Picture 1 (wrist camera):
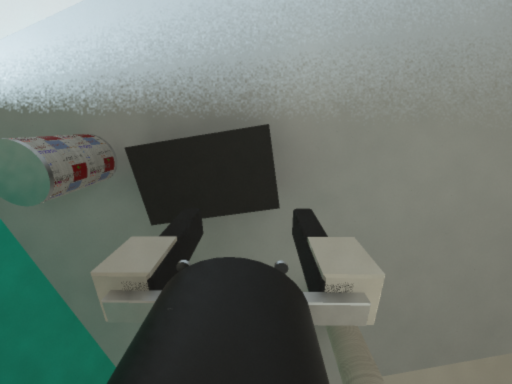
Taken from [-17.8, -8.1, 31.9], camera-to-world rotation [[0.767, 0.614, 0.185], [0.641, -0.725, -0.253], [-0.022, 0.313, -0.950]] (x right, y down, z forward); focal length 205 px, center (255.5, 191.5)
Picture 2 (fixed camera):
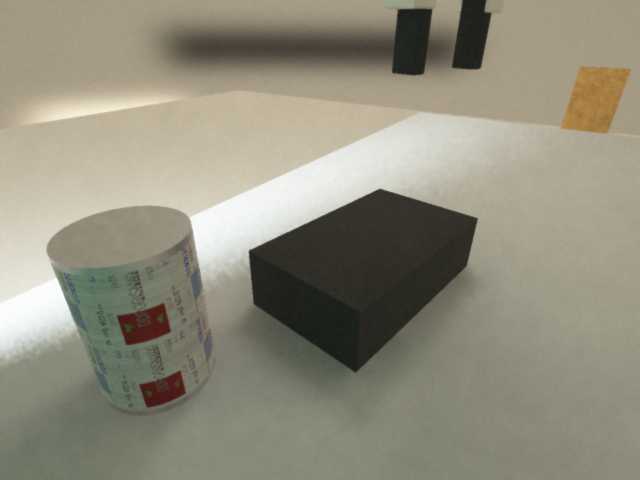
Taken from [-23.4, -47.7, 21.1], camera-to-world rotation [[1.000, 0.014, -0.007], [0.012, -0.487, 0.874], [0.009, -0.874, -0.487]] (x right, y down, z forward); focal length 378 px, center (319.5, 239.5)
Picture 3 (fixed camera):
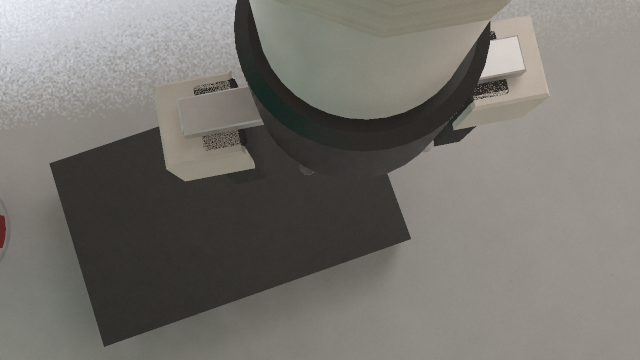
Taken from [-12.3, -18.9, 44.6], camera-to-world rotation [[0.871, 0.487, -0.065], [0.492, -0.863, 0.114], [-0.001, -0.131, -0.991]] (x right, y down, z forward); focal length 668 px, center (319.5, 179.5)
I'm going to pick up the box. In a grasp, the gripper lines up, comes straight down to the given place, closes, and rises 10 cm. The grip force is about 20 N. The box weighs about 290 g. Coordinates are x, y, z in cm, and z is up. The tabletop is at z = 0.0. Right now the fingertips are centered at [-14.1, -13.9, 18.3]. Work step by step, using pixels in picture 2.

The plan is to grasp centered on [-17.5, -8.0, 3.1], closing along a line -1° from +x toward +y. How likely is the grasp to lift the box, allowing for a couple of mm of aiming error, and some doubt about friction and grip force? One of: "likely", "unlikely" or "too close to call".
Open fingertips: [346, 209] and [403, 210]
Their height above the table: 3.1 cm
Way in: clear.
The fingers overlap it by 2.4 cm from their tips.
They meet a corner or a slope.
That's too steep for friction to hold.
Answer: unlikely
